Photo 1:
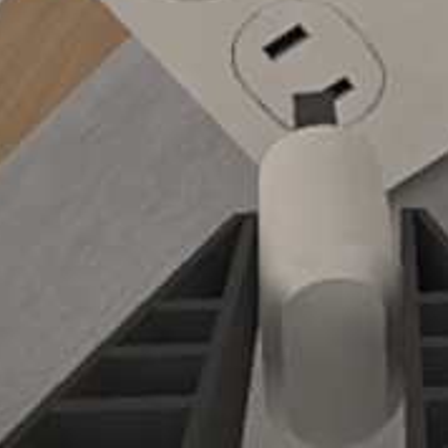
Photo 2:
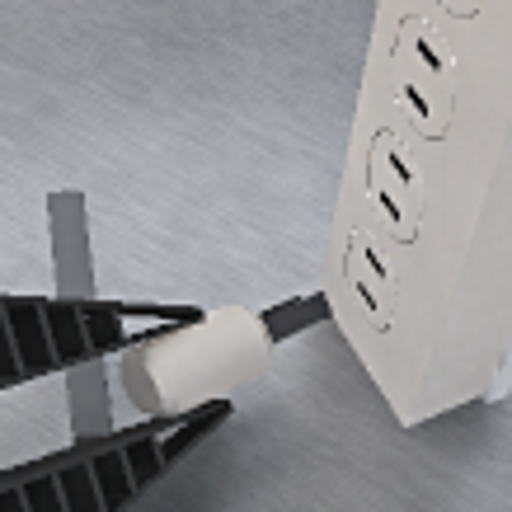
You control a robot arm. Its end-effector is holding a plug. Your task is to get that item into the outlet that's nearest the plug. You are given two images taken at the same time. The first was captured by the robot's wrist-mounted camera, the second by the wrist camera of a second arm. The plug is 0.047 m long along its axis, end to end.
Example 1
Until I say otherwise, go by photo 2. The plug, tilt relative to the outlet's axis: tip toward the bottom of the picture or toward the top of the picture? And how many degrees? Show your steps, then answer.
Tip at [316, 304]
30 mm back along its center line: [206, 356]
If it were straight, that would be at [200, 347]
The difference has a component of 10.7 px toward the bottom of the picture
At about 4.43 px/mm, that's 10.7 / 4.43 = 2.4 mm
Its back end leans asin(2.4 / 30) = 5° that way, so its tip points toward the top of the picture
=> 5° up

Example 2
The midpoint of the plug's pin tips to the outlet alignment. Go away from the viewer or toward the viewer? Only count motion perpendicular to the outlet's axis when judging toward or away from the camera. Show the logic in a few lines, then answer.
Photo 2: tip at [316, 304], outlet at [370, 279]
Photo 1: tip at [314, 130], outlet at [308, 68]
Let g be the gap along the axis, d the offset away from photo 2's camera, and s the offset downward in photo 2
s ≈ 1.1 mm
In photo 2 it looks 14.0 mm out along the axis: 0.91 g + 0.42 d = 14.0
In photo 1 it looks 9.3 mm out along the axis: 0.54 g + 0.83 d - 0.13 s = 9.3
Solving: g = 14.5 mm, d = 2.0 mm
=> toward

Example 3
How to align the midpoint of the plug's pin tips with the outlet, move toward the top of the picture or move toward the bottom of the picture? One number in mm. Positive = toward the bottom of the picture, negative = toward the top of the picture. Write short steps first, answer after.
Tip at [316, 304], outlet at [370, 279]
Gap along the axis ≈ 14.5 mm
Pushed straight in, it lands at [369, 284]
Its miss has a component of 4.5 px toward the bottom of the picture
Scale that way ≈ 4.22 px/mm
Offset = 4.5 / 4.22 = 1.1 mm
=> -1.1

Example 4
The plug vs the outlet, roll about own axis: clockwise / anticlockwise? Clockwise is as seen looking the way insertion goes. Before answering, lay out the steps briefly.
Across its tip, its midline runs from [310, 292] to [321, 317]
Matched to the outlet, that would run from [308, 295] to [323, 314]
So it's rolled about 35° clockwise
=> clockwise

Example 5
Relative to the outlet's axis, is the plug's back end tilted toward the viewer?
yes

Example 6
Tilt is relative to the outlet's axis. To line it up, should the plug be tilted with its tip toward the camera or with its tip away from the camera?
Tilt it 2° with its tip toward the camera.

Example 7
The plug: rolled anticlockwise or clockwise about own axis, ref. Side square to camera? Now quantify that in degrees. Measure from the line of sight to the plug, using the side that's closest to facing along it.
Unclear from this view: somewhere between 14° clockwise and 23° anticlockwise. A closer look or another angle would help.
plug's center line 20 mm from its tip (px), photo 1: [321, 212]
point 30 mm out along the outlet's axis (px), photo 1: [302, 187]
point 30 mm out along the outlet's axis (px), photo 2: [258, 320]
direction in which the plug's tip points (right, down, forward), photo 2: [0.85, -0.39, 0.35]
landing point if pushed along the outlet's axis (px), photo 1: [316, 77]

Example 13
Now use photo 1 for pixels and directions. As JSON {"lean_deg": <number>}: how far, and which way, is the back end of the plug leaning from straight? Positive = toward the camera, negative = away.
{"lean_deg": 3}

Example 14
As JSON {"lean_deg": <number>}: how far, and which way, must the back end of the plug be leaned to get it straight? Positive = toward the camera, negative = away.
{"lean_deg": -3}

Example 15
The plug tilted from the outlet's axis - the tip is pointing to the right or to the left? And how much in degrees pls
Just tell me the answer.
4° left
